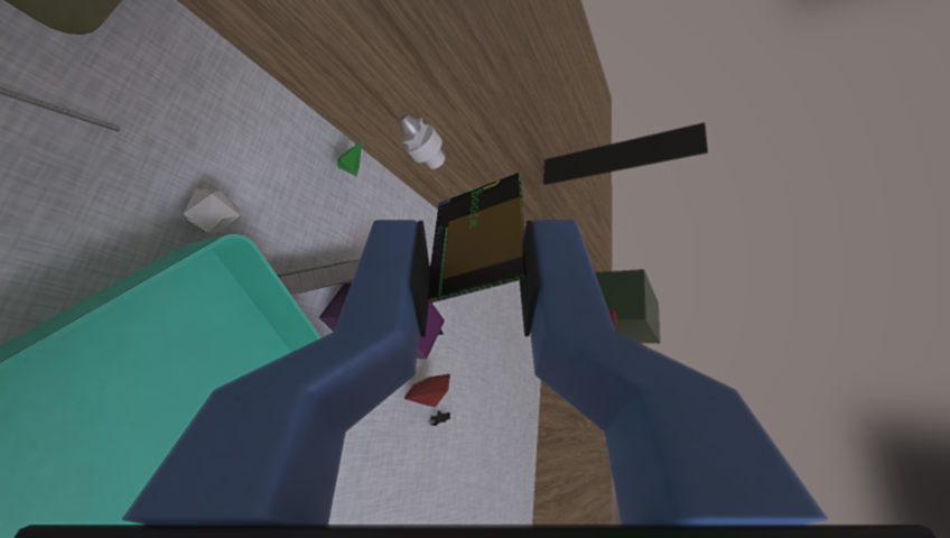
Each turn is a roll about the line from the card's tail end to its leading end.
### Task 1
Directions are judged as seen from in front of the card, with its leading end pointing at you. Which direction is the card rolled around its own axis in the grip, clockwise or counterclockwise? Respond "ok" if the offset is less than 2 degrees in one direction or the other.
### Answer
Clockwise
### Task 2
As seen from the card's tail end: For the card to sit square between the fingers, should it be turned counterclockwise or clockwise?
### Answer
Clockwise
